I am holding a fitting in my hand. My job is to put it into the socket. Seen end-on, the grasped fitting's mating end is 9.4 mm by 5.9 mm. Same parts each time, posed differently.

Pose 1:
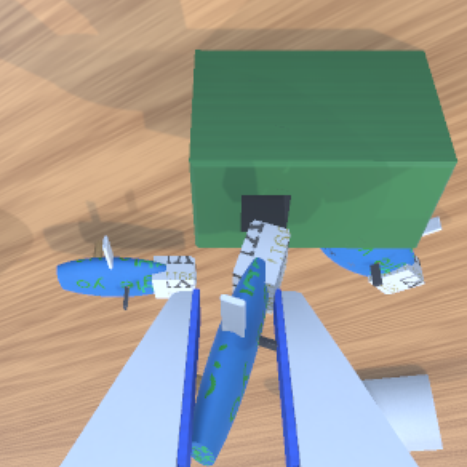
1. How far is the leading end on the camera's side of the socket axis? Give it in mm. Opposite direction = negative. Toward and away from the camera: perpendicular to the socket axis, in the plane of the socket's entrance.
-1.4
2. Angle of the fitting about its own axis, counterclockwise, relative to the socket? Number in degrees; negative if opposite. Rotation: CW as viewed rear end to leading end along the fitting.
1
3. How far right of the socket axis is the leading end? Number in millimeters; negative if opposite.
0.8
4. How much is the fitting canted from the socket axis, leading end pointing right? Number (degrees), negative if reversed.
18
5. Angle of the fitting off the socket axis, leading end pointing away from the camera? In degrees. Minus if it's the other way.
2
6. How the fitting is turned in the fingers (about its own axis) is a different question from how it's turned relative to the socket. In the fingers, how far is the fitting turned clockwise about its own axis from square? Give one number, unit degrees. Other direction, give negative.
0
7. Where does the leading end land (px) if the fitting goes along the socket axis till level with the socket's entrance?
[269, 219]
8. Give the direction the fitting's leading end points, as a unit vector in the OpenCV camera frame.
[0.32, -0.71, 0.62]
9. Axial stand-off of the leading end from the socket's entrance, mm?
3.5 mm

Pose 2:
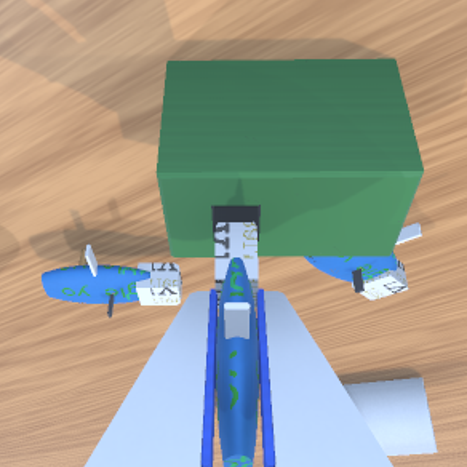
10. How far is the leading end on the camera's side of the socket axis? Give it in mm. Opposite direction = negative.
0.0
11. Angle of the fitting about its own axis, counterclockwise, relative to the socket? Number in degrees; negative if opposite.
0
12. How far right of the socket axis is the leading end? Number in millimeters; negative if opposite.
0.0
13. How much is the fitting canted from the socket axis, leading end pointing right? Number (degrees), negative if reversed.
0
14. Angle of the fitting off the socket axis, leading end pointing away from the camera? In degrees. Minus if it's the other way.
0
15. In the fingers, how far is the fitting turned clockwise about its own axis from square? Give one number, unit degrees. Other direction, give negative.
0
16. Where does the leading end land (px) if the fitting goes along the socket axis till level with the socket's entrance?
[236, 224]
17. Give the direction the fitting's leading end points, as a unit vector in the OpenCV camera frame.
[0.00, -0.76, 0.65]
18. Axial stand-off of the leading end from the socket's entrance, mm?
2.1 mm

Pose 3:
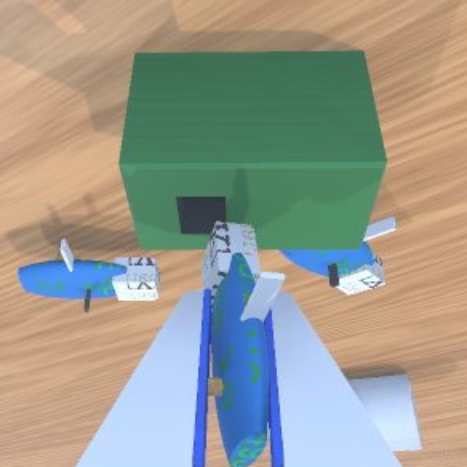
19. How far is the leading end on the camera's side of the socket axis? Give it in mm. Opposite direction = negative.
-2.6
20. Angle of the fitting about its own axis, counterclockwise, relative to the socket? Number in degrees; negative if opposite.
-15
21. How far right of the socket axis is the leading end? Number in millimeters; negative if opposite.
3.7
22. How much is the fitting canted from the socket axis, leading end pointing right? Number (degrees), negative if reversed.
-5
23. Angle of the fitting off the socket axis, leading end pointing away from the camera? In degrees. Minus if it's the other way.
10
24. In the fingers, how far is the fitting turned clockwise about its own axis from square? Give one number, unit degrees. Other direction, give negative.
15
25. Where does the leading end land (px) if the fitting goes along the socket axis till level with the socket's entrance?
[226, 225]
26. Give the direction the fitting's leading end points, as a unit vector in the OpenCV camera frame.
[-0.08, -0.64, 0.77]
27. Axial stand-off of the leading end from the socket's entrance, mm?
2.7 mm

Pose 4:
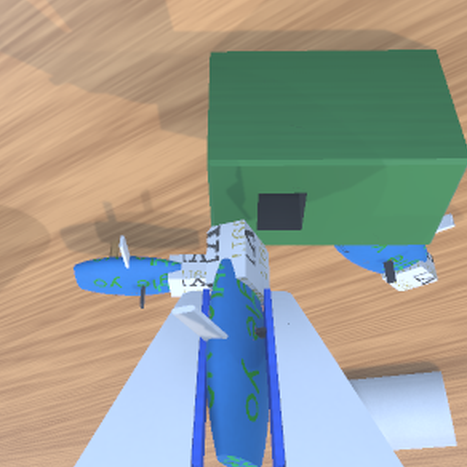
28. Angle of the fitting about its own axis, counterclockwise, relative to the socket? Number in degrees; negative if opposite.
23
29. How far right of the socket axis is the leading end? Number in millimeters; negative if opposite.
-6.6
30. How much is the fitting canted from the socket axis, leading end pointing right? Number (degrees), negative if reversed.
0
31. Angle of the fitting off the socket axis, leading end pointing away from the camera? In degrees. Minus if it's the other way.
0
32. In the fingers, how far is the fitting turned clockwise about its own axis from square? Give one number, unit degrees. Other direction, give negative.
-23
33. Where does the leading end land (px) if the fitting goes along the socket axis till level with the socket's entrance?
[238, 212]
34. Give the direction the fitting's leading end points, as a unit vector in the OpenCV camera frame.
[0.01, -0.75, 0.66]
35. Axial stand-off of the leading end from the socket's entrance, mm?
4.2 mm

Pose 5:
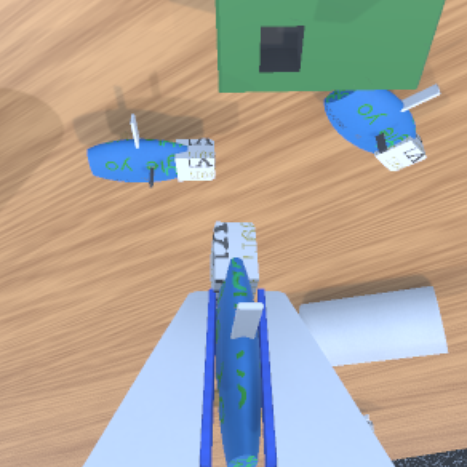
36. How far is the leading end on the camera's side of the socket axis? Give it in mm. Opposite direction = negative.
-8.9
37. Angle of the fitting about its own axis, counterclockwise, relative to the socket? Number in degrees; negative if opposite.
-5
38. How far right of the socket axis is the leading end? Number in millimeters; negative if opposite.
-9.6
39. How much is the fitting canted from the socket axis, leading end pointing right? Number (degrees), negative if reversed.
-2
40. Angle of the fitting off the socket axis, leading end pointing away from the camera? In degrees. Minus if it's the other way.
0
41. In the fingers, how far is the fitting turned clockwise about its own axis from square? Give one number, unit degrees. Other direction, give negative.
5
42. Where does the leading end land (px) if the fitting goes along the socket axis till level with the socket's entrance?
[228, 89]
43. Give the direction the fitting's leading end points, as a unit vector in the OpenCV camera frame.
[-0.04, -0.76, 0.65]
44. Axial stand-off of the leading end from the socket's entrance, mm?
30.6 mm
